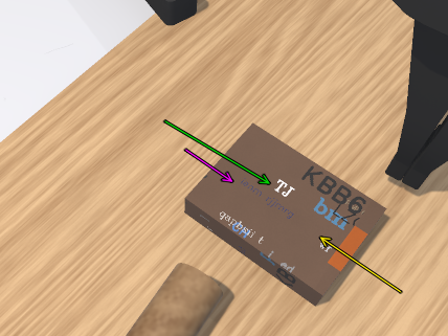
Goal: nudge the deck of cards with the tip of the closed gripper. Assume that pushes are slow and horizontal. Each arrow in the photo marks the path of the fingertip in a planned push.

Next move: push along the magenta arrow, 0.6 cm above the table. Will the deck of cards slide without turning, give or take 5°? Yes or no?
Yes
